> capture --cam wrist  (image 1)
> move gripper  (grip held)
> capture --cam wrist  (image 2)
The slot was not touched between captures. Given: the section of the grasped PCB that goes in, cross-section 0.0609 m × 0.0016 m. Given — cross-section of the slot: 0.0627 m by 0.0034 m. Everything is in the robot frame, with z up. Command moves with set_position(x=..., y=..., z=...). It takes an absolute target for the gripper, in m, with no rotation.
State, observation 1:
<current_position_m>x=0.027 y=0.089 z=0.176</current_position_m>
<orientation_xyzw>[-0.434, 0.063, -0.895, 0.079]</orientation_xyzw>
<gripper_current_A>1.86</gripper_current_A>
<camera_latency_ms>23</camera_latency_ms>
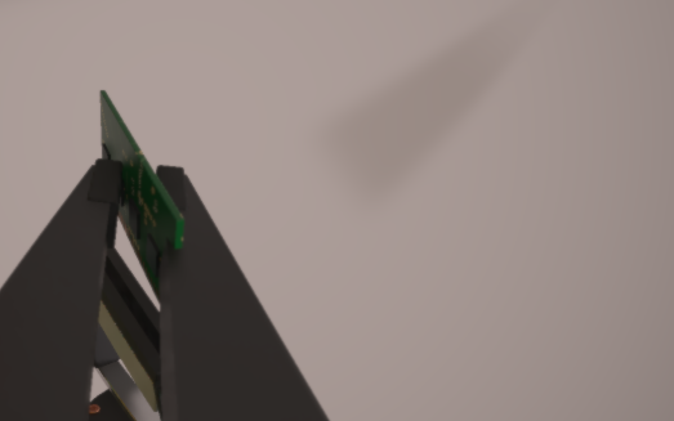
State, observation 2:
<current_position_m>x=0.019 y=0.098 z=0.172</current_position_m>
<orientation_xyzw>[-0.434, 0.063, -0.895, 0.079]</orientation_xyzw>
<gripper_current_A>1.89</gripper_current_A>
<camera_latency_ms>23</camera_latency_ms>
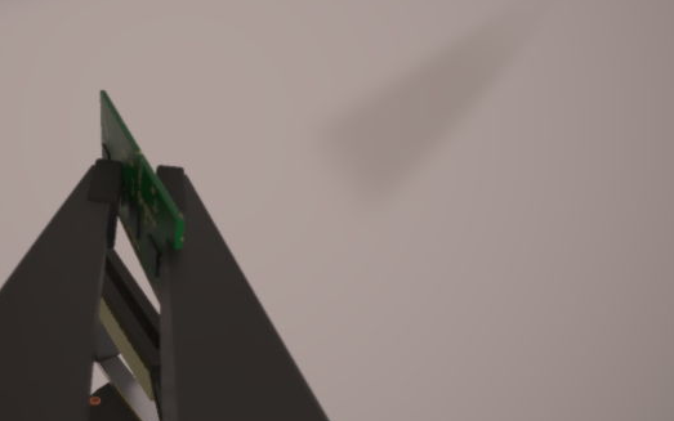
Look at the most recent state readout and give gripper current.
1.89 A
